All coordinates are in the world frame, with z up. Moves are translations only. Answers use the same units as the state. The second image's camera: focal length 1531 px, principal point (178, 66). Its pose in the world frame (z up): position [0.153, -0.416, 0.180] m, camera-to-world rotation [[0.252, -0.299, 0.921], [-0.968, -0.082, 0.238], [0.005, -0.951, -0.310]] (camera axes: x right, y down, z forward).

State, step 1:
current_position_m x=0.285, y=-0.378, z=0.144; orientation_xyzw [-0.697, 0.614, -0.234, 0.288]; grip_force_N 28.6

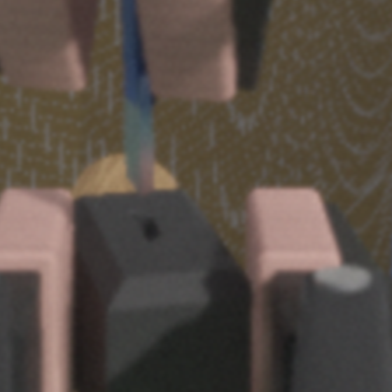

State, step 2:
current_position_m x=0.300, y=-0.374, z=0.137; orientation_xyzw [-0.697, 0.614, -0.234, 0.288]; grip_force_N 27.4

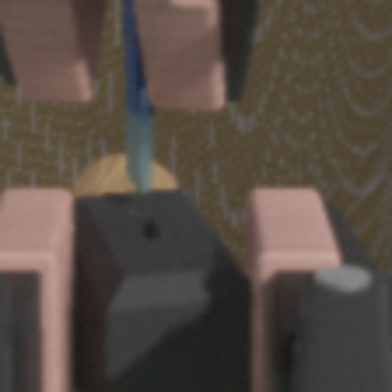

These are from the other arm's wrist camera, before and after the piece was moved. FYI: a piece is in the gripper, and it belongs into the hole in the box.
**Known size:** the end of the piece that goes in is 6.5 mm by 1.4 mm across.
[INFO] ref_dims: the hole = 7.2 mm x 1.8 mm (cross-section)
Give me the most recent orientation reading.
[-0.697, 0.614, -0.234, 0.288]
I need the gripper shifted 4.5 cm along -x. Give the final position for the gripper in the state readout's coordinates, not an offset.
x=0.255, y=-0.374, z=0.137
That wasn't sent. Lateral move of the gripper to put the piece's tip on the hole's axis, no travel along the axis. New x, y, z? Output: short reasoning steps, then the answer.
Now at x=0.300, y=-0.374, z=0.137
Move by x=-0.005, y=-0.002, z=0.000
x: 0.300 - 0.005 = 0.295
y: -0.374 - 0.002 = -0.376
z: 0.137 + 0.000 = 0.137
Answer: x=0.295, y=-0.376, z=0.137
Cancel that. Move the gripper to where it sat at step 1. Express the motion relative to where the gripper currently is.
x=-0.015, y=-0.004, z=0.007
